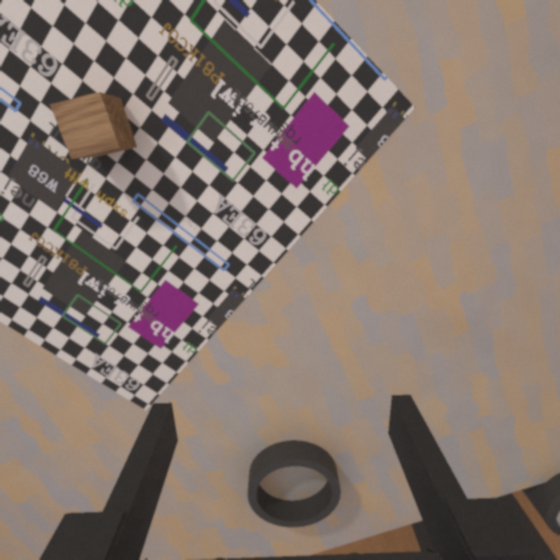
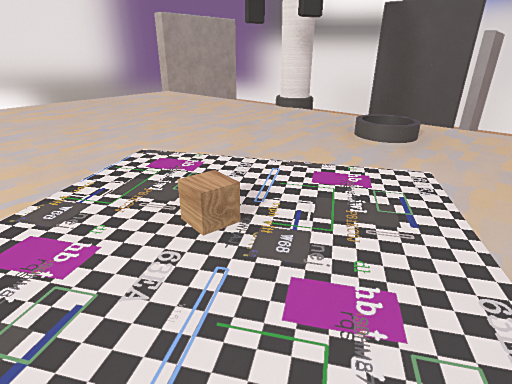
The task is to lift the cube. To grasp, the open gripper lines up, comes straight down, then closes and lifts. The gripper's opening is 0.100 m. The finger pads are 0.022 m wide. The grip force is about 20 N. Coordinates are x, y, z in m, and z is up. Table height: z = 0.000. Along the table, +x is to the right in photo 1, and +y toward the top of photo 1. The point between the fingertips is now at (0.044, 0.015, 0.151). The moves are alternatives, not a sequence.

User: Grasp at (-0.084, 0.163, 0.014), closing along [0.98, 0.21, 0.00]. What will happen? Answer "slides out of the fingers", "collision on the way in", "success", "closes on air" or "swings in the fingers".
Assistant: success

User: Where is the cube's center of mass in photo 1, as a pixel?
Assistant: (97, 127)

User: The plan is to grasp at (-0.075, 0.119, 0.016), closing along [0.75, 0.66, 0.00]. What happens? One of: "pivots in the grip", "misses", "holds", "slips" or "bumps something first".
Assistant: slips

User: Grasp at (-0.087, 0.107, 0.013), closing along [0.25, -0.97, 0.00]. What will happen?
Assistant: A finger hits the cube on the way in.

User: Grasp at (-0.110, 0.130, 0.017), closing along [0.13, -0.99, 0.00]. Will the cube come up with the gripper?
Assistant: No.

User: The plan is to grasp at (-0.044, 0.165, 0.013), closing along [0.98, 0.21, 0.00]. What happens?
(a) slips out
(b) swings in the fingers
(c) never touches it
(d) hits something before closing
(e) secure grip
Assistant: d

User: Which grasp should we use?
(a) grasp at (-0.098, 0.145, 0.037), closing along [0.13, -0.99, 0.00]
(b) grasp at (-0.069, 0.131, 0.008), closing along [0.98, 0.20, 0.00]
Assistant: (b)
